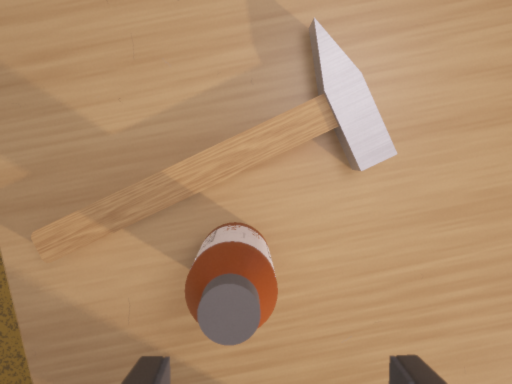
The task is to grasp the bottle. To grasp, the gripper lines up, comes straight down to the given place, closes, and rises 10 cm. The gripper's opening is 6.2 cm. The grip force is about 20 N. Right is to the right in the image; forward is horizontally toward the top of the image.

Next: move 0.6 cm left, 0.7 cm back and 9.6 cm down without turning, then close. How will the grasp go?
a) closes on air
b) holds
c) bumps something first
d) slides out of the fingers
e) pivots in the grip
b

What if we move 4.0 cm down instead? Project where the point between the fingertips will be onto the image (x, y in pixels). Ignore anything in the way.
(272, 331)

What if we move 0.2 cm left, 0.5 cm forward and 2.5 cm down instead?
(267, 333)
